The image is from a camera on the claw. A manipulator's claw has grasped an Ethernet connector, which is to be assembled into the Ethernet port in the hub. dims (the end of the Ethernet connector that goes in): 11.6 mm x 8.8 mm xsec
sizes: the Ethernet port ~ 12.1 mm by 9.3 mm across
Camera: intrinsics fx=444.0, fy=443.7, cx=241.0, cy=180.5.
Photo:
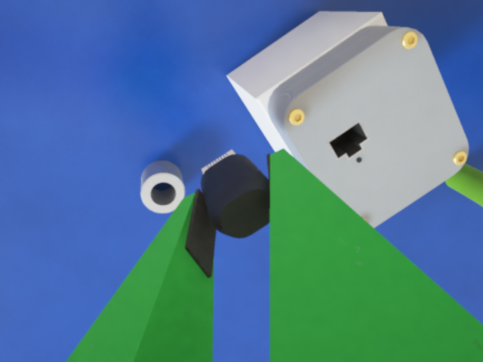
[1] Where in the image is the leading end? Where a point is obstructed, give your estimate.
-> (221, 167)

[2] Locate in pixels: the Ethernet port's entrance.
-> (348, 140)

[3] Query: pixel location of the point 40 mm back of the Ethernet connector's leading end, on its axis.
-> (242, 202)

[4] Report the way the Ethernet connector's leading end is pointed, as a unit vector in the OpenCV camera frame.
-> [-0.16, -0.24, 0.96]

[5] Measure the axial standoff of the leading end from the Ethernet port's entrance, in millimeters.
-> 2.6 mm

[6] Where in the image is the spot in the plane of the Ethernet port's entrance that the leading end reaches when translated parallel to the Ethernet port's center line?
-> (220, 164)

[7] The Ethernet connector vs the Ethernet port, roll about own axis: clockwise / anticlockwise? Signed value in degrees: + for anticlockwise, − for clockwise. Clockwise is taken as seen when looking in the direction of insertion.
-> -2

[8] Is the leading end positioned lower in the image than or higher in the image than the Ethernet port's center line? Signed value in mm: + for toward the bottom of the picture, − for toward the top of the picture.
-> 5.8

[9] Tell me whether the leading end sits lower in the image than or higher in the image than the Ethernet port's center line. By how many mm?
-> Lower, 5.8 mm

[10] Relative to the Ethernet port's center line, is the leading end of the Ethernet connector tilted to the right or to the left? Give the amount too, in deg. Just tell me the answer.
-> Right, 2°

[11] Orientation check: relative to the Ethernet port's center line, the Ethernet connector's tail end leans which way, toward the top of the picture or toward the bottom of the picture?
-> Up

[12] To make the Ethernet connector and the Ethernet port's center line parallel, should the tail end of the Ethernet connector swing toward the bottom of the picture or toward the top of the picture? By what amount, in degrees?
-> Down, 7°

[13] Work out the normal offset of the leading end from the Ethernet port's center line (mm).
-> 44.6 mm
